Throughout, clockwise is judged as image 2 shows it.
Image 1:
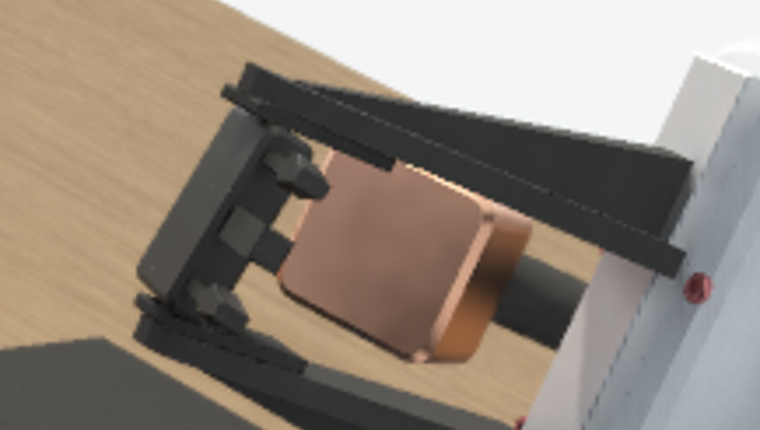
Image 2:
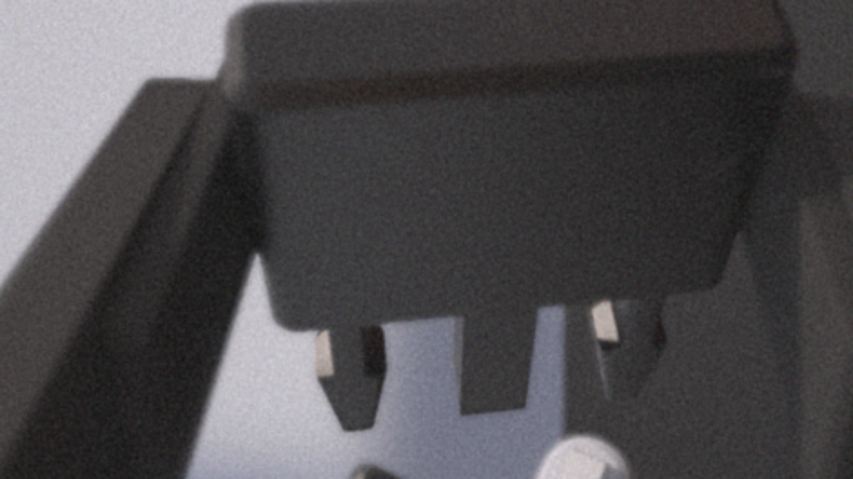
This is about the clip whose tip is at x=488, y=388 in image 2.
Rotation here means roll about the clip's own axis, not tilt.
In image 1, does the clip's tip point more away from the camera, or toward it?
Toward

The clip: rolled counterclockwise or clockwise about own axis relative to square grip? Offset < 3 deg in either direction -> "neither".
Counterclockwise

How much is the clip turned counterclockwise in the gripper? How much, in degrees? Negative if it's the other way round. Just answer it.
9
